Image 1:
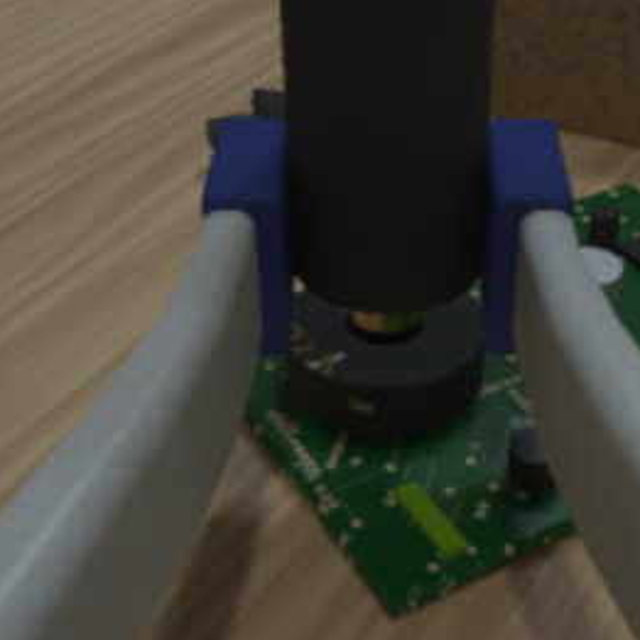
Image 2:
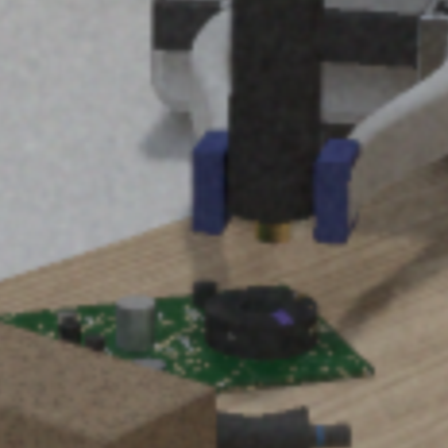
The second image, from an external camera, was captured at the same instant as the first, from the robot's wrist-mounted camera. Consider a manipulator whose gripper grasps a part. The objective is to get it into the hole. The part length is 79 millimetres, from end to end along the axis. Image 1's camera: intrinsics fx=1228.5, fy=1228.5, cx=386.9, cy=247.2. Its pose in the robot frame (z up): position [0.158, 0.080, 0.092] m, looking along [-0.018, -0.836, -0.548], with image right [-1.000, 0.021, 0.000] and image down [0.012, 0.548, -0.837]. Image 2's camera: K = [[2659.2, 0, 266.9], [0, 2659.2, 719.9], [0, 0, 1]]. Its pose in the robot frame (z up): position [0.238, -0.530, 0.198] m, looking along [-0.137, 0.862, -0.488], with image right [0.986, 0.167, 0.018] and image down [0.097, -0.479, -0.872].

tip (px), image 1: (387, 309)
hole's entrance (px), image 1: (384, 321)
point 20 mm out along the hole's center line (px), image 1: (384, 166)
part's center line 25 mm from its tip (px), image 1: (387, 81)
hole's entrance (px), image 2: (262, 305)
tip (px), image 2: (272, 238)
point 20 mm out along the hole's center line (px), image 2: (264, 209)
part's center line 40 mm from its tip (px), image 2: (276, 41)
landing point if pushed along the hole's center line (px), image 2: (271, 286)
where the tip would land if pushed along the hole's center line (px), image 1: (387, 388)
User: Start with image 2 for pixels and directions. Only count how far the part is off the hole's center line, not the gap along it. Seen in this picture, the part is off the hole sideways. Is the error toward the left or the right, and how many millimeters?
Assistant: Toward the right, 1.8 mm
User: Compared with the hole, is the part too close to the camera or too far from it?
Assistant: Too far
